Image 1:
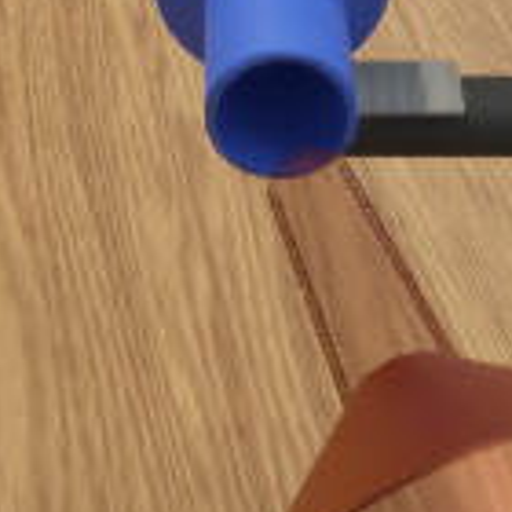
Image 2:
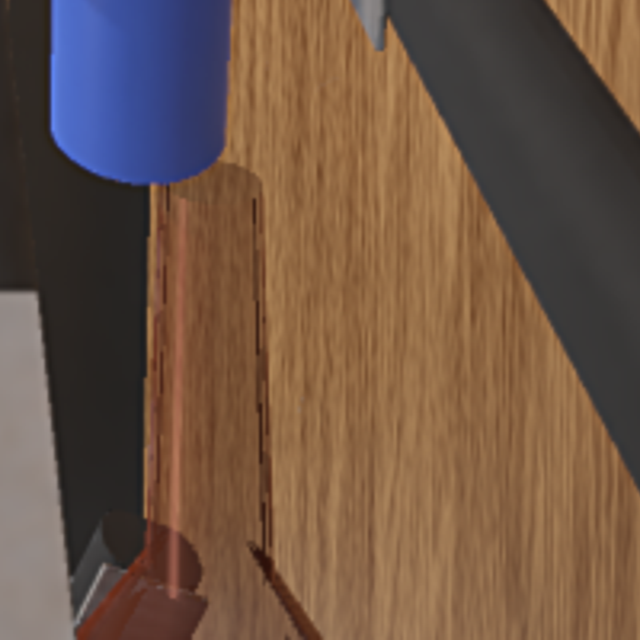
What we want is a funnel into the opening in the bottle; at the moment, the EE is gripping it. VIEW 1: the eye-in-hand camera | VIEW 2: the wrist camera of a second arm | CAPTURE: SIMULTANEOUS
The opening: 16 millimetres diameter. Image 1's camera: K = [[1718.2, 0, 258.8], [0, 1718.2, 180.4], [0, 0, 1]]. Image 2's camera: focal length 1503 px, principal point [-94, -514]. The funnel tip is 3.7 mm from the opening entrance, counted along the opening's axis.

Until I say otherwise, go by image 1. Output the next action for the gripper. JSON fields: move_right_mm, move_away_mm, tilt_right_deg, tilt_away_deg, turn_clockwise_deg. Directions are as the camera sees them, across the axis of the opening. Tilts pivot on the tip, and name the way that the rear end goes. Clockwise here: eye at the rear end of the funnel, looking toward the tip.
{"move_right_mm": -2.9, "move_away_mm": -7.6, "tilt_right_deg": -12, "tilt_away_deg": -1, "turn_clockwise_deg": 0}
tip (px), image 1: [310, 184]
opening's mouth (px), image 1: [281, 117]
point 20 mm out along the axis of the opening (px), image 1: [287, 214]
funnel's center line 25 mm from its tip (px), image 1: [368, 310]
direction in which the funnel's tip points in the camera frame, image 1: [-0.23, -0.55, 0.80]
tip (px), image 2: [210, 181]
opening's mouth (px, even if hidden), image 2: [137, 130]
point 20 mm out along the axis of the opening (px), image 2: [131, 292]
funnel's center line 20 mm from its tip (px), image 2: [210, 370]
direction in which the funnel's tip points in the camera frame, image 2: [0.00, -1.00, 0.01]
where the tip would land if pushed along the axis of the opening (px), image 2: [212, 150]
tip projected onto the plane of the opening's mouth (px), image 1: [308, 168]
